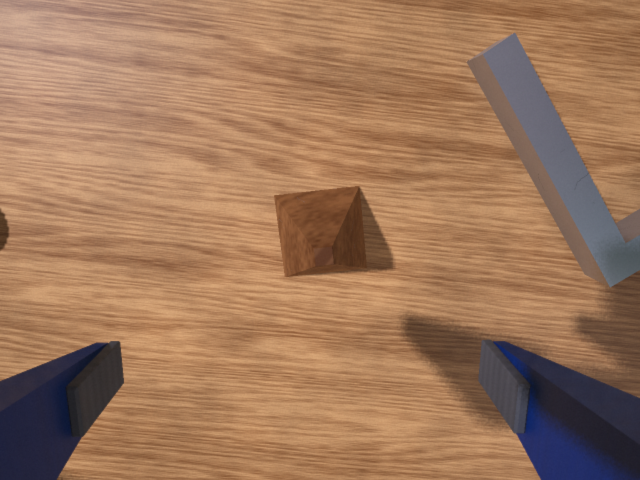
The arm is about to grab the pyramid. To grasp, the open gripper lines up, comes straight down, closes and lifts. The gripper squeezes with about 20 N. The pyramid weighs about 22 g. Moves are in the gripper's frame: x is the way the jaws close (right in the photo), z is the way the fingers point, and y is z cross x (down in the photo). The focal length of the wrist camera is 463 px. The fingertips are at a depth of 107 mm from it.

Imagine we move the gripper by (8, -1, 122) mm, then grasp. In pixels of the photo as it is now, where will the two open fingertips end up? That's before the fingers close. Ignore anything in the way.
(240, 239) and (408, 239)

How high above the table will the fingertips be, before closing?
14 mm

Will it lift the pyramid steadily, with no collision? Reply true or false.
true
